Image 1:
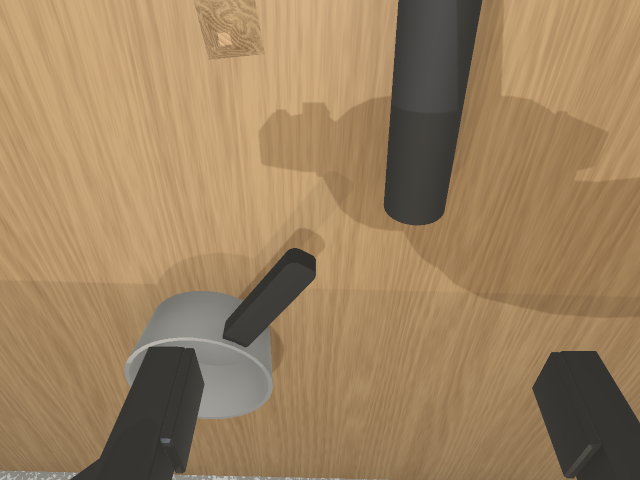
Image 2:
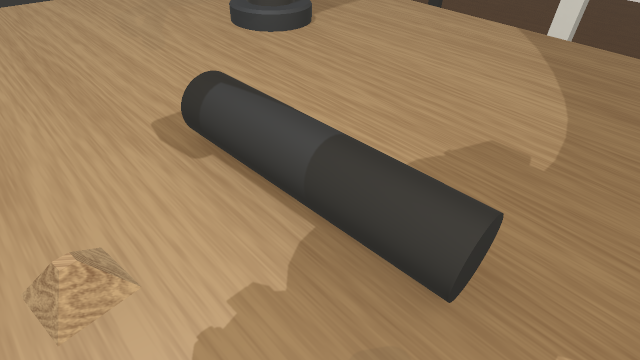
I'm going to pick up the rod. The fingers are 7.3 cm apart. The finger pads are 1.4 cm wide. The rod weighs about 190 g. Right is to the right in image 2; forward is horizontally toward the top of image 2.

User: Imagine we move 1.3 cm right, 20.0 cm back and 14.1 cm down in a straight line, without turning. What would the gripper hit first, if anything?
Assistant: Nothing
